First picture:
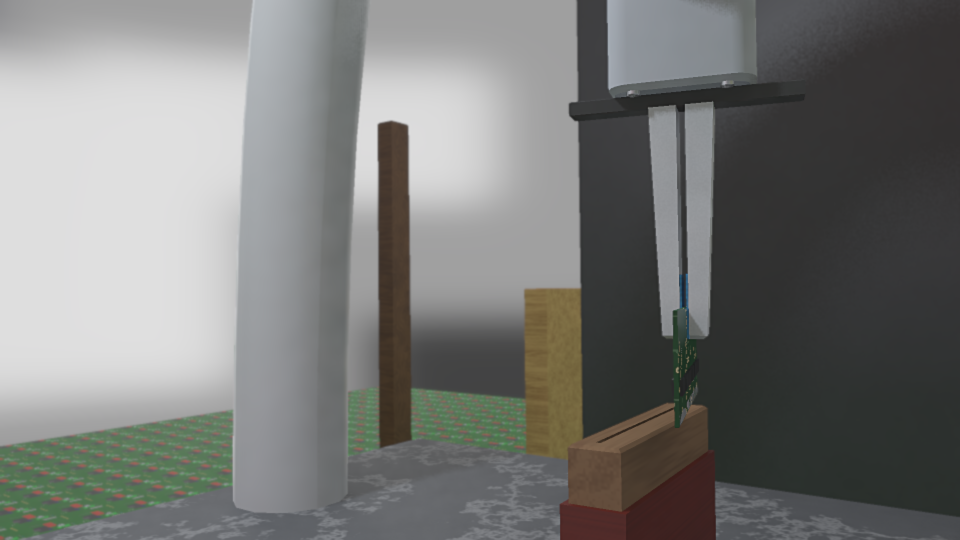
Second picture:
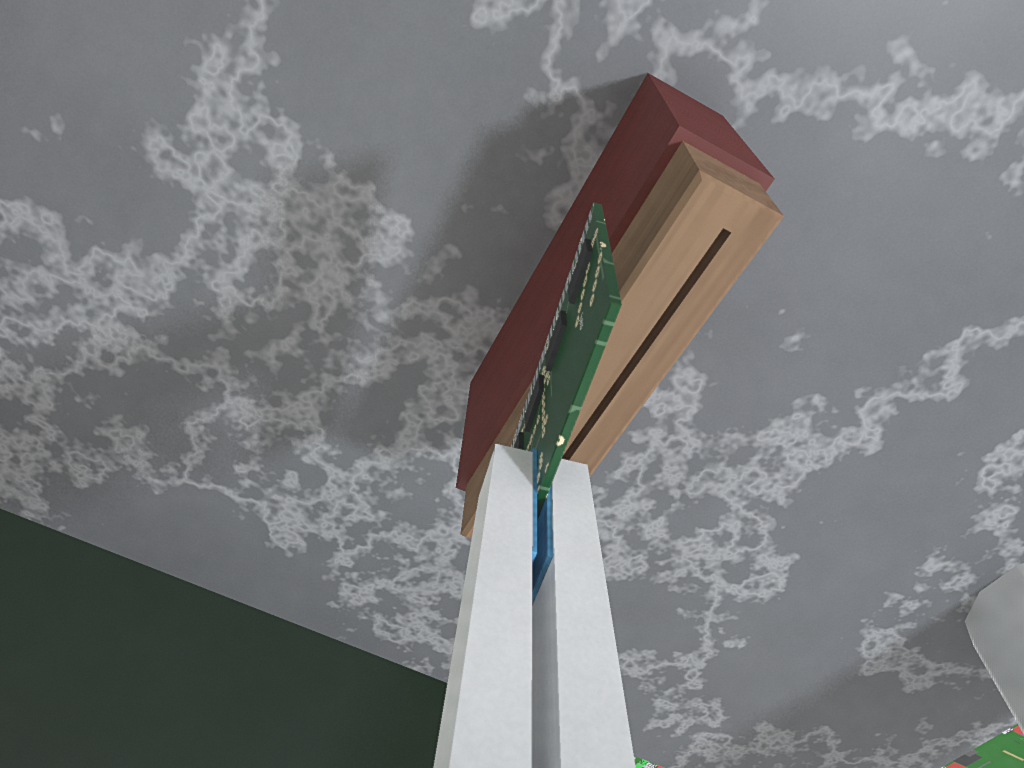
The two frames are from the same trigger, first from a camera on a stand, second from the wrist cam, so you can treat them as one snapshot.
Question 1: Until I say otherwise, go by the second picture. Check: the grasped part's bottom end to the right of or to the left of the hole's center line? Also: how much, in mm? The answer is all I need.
left, 16.4 mm
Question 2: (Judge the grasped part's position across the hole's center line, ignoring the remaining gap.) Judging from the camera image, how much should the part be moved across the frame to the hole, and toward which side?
16.4 mm toward the right
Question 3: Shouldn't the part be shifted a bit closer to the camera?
No
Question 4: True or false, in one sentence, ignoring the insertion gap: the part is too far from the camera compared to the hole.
False, it is not too far from the camera.
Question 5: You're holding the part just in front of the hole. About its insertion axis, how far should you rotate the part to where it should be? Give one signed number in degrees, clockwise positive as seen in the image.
+12°
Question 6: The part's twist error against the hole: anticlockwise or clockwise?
The twist error is anticlockwise.
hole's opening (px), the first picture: (641, 422)
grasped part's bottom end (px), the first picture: (687, 407)
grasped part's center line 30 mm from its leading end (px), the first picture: (686, 329)
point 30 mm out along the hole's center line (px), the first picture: (640, 345)
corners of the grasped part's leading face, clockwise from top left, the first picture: (693, 393), (697, 393), (680, 427), (675, 426)
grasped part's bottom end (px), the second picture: (531, 396)
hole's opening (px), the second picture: (608, 397)
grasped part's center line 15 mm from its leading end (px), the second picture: (530, 441)
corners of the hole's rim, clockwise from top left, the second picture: (717, 235), (726, 240), (525, 522), (518, 519)
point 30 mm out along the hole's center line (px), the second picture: (621, 489)
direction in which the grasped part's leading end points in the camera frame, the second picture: [0.03, -0.55, 0.83]
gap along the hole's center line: 6.5 mm
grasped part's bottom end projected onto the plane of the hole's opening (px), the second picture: (531, 379)
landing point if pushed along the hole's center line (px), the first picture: (687, 425)
